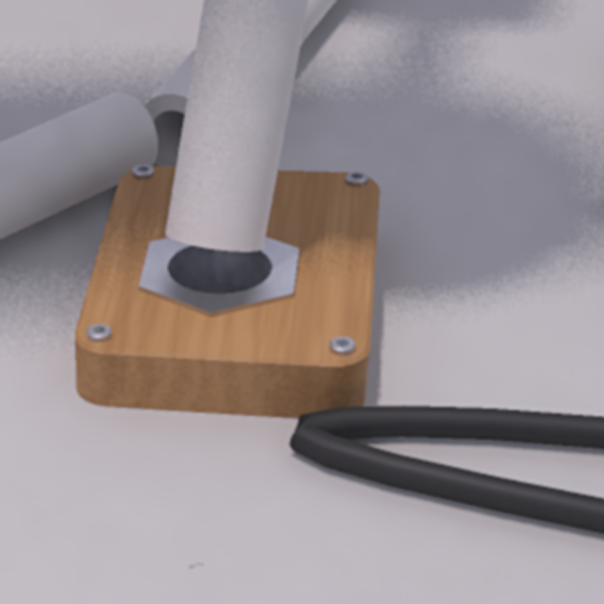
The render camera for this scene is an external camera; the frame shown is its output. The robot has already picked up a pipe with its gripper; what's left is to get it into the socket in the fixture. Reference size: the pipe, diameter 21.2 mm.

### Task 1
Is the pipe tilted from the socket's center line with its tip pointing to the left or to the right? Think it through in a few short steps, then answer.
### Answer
Tip at [214, 240]
30 mm back along its center line: [238, 99]
If it were straight, that would be at [217, 111]
The difference has a component of 20.5 px to the right
At about 4.88 px/mm, that's 20.5 / 4.88 = 4.2 mm
Its upper end leans asin(4.2 / 30) = 8° that way, so its tip points to the left
=> left
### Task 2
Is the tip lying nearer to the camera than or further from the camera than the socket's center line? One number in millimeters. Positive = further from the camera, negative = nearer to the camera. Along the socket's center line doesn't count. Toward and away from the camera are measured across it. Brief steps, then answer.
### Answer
Tip at [214, 240], socket at [219, 266]
Gap along the axis ≈ 6.0 mm
Pushed straight in, it lands at [213, 264]
Its miss has a component of 2.0 px further from the camera
Scale that way ≈ 2.35 px/mm
Offset = 2.0 / 2.35 = 0.9 mm
=> 0.9
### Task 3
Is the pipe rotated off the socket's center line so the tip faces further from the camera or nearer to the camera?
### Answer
nearer
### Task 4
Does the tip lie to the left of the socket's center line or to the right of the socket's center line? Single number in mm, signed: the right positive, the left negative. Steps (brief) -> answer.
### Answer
Tip at [214, 240], socket at [219, 266]
Gap along the axis ≈ 6.0 mm
Pushed straight in, it lands at [213, 264]
Its miss has a component of 6.3 px to the left
Scale that way ≈ 4.65 px/mm
Offset = 6.3 / 4.65 = 1.4 mm
=> -1.4
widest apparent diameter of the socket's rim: 105 px
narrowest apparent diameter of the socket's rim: 53 px
